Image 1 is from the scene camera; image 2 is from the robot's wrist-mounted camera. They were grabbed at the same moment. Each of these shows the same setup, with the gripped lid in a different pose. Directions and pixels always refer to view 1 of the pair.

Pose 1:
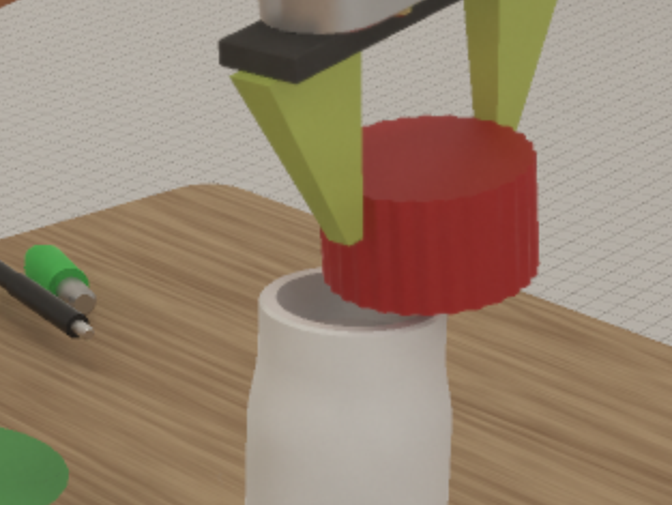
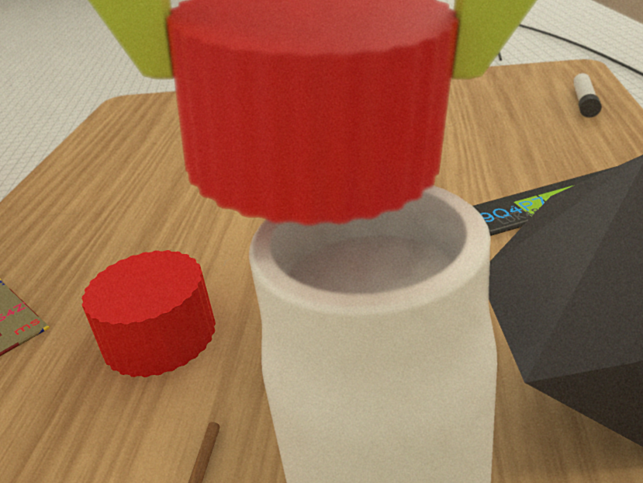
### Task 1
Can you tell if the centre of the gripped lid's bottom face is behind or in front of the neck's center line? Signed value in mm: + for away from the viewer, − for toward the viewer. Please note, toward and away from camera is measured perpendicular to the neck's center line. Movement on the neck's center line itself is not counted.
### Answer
-2.0
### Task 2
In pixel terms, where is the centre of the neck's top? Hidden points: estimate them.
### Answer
(353, 298)

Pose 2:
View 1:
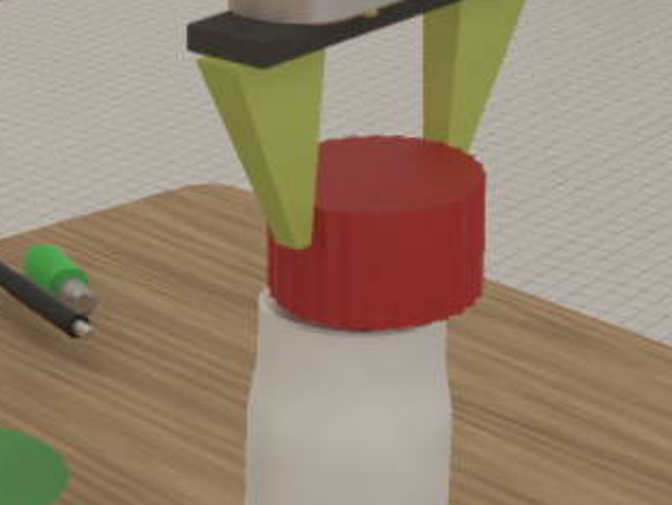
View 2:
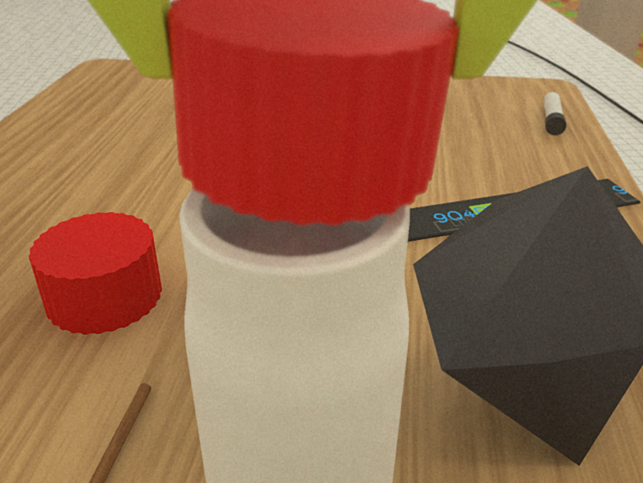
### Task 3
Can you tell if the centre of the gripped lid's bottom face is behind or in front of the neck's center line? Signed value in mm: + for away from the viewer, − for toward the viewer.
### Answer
-5.9
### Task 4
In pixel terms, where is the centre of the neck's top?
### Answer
(353, 298)

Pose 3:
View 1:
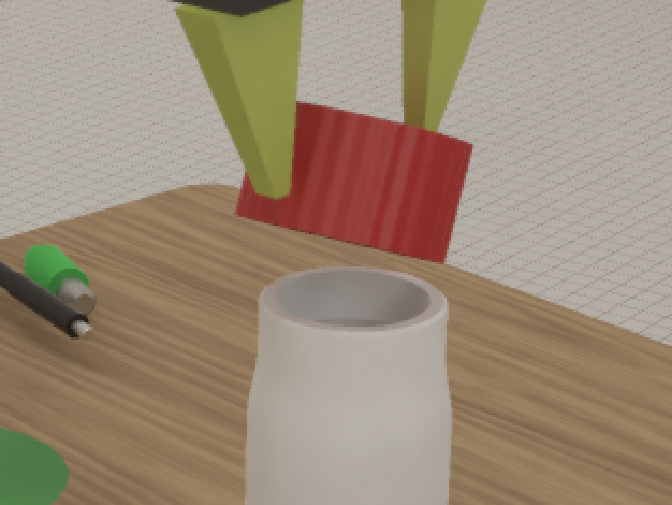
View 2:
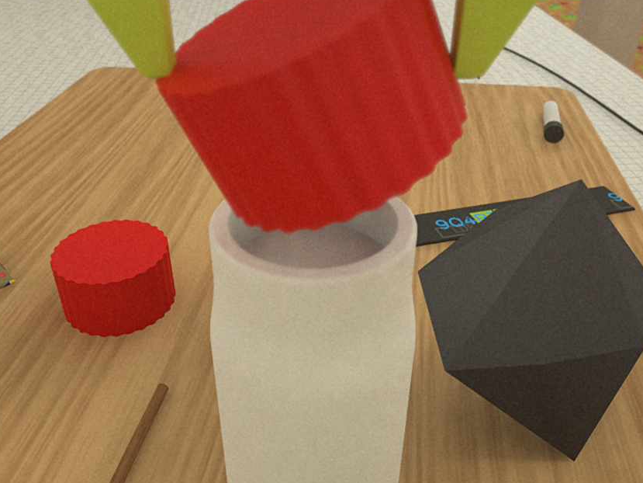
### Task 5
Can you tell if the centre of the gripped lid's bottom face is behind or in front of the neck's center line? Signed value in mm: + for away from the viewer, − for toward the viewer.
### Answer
-4.2
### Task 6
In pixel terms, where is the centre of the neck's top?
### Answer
(353, 298)

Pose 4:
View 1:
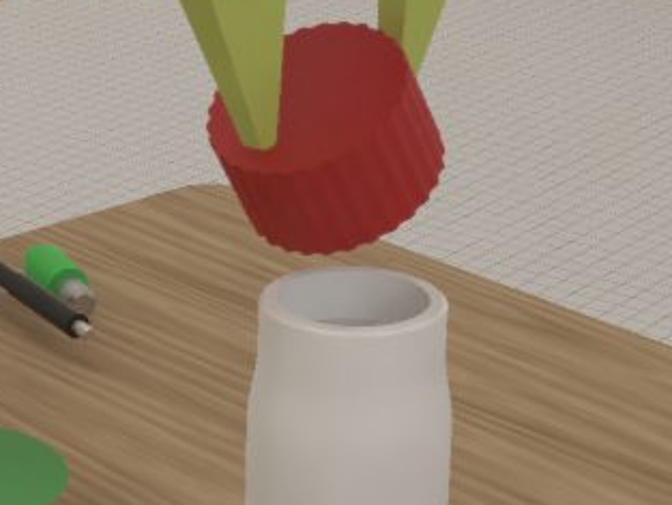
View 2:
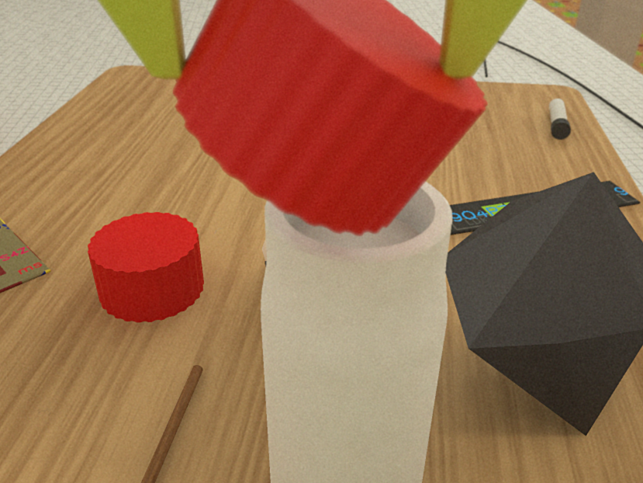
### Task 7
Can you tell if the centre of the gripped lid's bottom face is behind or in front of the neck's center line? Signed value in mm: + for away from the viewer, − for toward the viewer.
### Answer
19.3
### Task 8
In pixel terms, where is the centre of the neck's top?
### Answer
(353, 298)

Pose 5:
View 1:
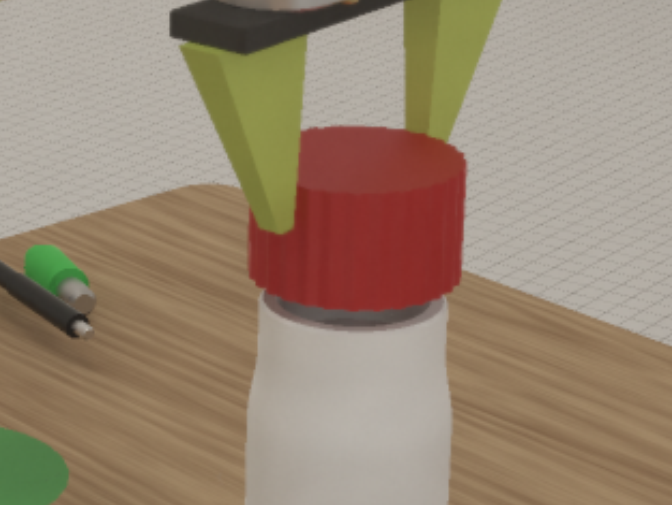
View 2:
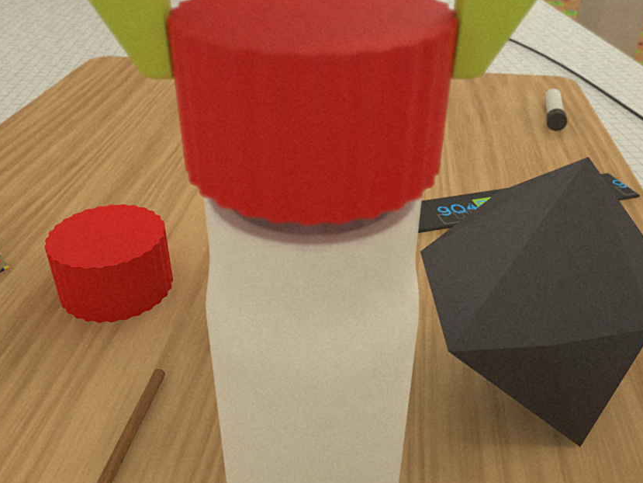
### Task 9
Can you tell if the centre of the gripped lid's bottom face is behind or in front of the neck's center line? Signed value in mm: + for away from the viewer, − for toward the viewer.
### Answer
0.0
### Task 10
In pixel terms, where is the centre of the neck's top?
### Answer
(353, 298)

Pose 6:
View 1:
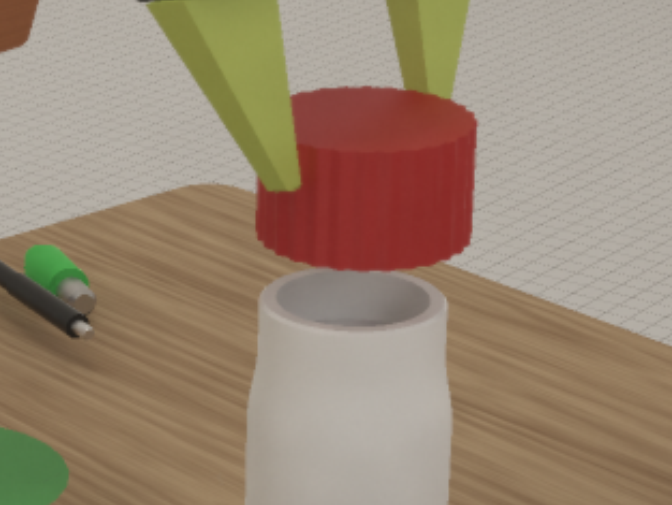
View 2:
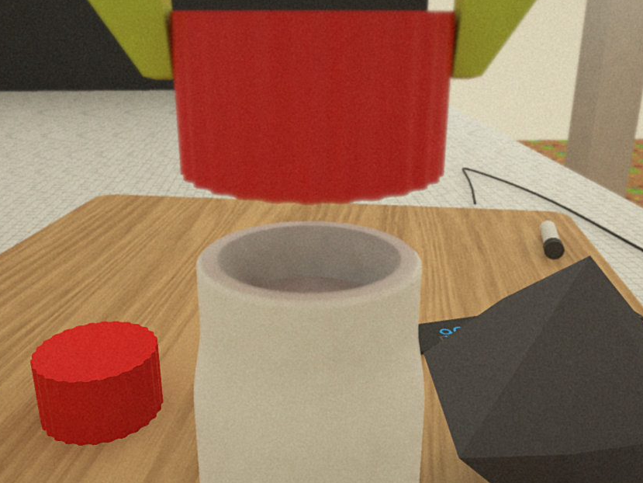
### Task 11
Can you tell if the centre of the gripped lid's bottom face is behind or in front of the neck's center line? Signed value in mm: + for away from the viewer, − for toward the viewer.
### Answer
-2.0
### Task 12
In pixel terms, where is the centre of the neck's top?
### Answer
(353, 298)
